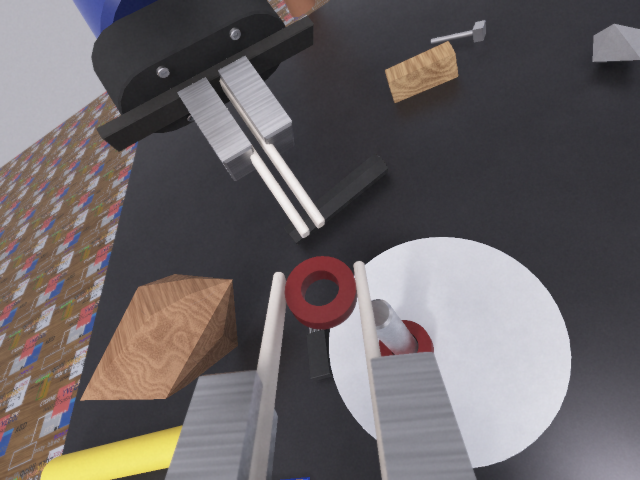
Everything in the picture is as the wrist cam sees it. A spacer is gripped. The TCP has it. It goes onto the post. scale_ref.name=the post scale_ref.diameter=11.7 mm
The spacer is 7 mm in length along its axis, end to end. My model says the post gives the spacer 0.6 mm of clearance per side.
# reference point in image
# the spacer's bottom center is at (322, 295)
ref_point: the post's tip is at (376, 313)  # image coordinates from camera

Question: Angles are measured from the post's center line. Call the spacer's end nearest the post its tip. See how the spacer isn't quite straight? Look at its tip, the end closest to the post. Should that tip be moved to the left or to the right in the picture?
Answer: Right
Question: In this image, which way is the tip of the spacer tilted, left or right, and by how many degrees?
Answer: Left, 17 degrees
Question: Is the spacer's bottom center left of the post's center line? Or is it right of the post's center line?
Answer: left
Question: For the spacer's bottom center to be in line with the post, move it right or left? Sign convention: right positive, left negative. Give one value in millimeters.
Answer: 14.4
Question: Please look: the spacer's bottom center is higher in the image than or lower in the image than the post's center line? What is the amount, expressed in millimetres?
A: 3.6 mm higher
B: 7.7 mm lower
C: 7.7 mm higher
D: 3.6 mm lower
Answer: A
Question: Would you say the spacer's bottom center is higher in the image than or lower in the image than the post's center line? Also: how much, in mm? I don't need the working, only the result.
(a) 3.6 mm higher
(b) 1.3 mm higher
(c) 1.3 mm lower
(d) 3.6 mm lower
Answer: a
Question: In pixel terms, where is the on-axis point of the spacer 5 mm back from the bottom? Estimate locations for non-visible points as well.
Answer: (320, 290)
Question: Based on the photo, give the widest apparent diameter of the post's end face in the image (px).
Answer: 27 px
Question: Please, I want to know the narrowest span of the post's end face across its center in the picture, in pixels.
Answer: 25 px
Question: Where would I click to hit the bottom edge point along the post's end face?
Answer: (377, 326)
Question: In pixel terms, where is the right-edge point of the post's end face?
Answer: (389, 310)
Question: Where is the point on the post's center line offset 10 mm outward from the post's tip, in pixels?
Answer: (367, 302)
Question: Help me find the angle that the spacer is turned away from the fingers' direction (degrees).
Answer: 68°
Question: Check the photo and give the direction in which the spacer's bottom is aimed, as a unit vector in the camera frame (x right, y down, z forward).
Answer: [0.16, 0.54, 0.83]
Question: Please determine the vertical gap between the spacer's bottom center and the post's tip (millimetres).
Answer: 14.5 mm
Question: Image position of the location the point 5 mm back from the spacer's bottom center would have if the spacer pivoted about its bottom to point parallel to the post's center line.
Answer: (316, 290)
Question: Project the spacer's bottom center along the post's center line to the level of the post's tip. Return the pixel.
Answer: (339, 310)
